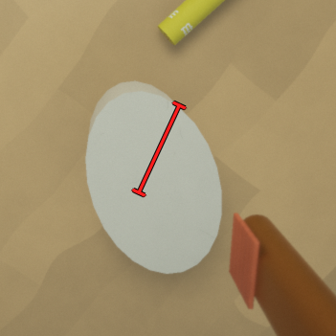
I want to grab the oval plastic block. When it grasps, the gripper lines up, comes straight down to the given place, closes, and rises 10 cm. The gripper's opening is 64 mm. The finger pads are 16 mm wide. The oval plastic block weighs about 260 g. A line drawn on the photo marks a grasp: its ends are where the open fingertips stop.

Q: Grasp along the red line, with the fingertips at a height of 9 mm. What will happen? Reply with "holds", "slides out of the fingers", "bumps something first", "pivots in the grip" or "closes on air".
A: bumps something first
